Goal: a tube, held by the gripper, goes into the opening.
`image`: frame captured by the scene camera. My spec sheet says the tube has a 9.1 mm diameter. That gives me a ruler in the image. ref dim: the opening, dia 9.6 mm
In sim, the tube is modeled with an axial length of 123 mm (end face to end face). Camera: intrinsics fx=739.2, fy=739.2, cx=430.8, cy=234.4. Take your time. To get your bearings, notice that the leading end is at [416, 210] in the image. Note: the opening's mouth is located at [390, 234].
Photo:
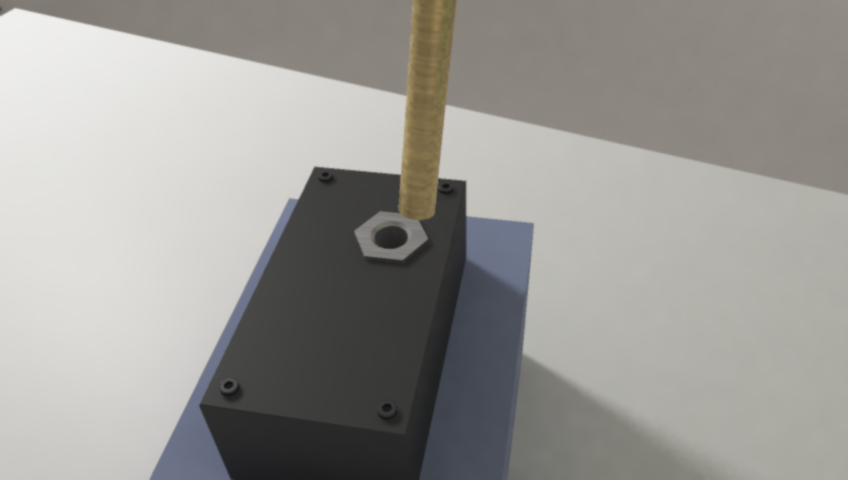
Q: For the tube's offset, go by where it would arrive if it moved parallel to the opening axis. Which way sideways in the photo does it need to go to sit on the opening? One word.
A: left
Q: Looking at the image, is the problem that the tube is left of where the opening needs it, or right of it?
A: It's right of it.
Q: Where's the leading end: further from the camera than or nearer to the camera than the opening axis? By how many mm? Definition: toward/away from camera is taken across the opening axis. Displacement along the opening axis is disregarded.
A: 14.1 mm nearer
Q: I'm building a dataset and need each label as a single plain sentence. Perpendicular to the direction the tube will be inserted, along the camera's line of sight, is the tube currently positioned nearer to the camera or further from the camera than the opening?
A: It is positioned nearer to the camera.
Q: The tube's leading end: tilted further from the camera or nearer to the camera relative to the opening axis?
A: nearer
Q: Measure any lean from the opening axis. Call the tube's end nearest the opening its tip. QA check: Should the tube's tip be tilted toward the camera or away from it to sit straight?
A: The tip should be tilted 9° away from the camera.
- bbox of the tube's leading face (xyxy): [398, 200, 434, 219]
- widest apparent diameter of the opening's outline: 34 px
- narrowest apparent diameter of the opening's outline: 23 px
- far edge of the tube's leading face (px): [415, 200]
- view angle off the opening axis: 47 degrees
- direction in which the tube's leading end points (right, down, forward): [-0.08, 0.83, 0.55]
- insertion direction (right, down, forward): [0.03, 0.73, 0.69]
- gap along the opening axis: 21.0 mm
